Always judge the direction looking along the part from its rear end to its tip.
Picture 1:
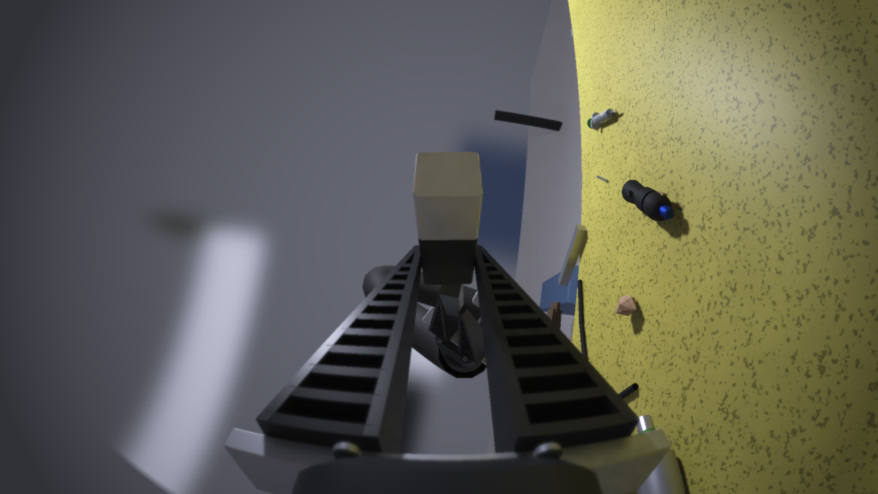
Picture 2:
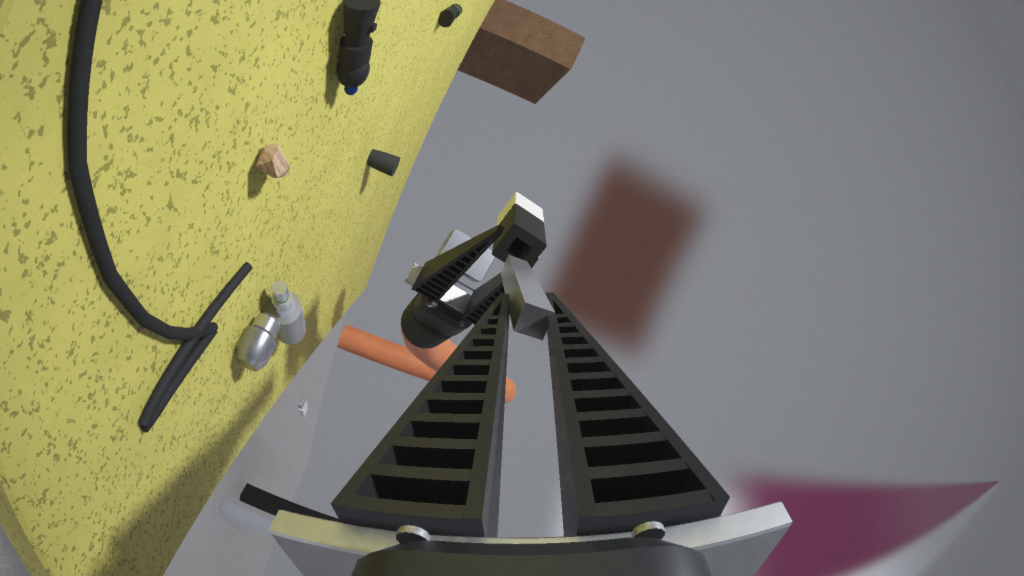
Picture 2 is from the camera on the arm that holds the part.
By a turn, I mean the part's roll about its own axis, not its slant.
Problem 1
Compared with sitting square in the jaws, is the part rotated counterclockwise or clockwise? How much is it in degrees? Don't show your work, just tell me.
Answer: Clockwise, 23 degrees
